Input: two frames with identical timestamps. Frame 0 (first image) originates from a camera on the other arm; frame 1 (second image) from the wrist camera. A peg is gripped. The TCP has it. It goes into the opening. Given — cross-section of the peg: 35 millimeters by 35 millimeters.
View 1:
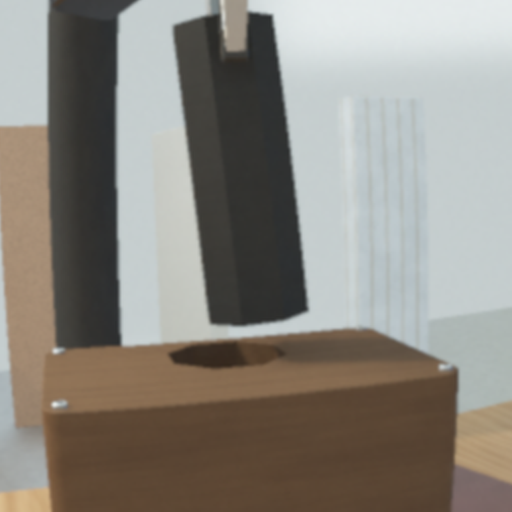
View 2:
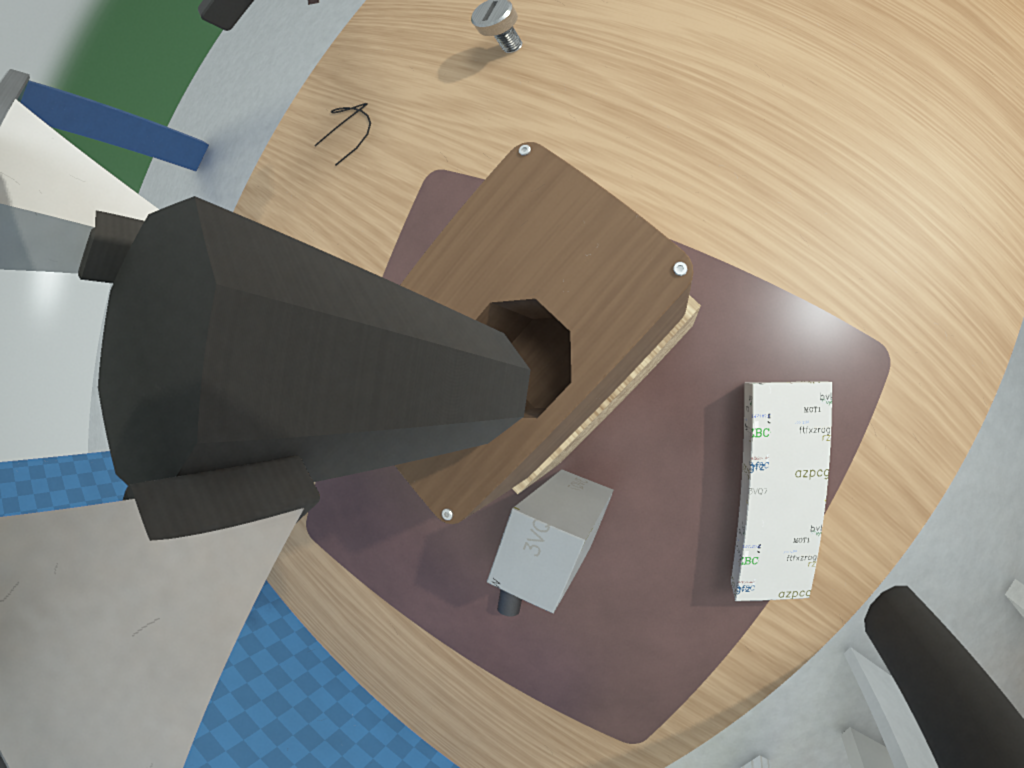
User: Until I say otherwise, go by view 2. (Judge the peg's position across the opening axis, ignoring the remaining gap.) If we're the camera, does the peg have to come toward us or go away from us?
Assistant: toward us

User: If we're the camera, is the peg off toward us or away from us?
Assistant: away from us

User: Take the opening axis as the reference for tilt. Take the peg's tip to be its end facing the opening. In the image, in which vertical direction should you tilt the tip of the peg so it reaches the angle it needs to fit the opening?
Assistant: Up

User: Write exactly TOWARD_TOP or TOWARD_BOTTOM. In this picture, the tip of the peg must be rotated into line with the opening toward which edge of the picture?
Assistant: TOWARD_TOP

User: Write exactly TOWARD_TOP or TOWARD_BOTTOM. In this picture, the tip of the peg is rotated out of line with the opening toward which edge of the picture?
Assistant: TOWARD_BOTTOM

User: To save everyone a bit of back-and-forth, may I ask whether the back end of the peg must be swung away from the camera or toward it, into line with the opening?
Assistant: Away

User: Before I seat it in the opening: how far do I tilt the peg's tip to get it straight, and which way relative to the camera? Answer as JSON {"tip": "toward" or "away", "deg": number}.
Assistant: {"tip": "toward", "deg": 3}

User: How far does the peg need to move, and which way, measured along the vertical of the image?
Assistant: 9 mm toward the top

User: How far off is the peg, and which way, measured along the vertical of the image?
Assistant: 9 mm toward the bottom

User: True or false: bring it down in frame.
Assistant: False
